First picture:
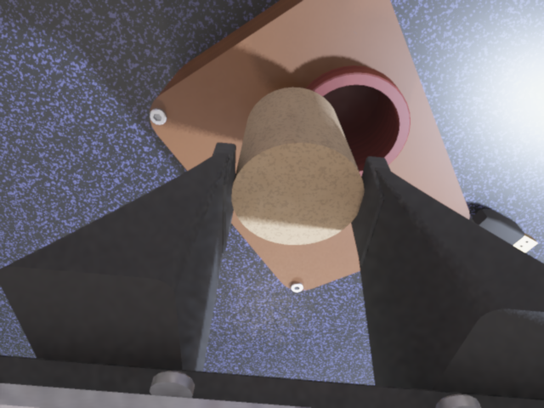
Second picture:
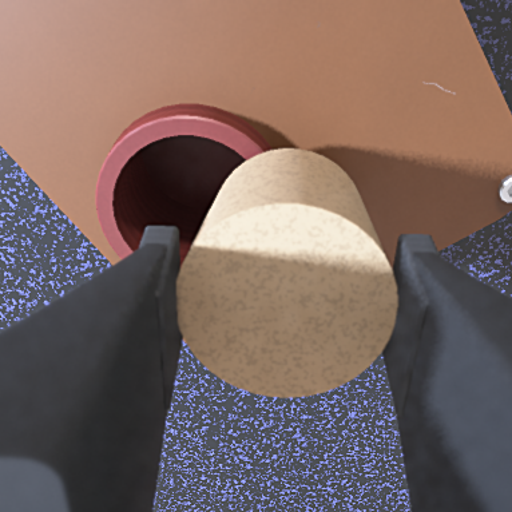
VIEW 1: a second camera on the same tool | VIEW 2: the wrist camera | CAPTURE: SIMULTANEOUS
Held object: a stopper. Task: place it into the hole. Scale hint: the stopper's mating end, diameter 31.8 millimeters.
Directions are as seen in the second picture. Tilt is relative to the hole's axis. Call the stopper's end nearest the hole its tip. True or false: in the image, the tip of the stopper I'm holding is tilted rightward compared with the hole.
True

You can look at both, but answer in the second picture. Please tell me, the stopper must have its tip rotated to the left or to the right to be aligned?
To the left.

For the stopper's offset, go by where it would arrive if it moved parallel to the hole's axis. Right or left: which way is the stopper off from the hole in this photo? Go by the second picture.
It's off to the right.

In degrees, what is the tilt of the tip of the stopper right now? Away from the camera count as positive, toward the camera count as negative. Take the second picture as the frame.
+5°

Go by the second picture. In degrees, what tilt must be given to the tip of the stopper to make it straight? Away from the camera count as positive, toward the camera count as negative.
-5°

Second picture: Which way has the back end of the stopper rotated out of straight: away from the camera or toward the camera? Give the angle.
Toward the camera, 5°
